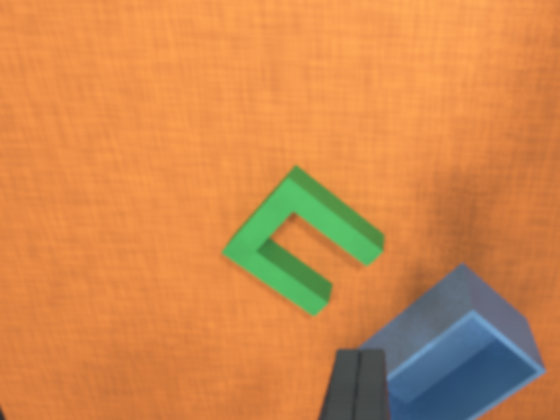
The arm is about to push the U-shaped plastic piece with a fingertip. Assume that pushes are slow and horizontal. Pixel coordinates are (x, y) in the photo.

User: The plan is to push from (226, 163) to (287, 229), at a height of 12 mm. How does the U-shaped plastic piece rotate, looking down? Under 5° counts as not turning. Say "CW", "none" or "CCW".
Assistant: none
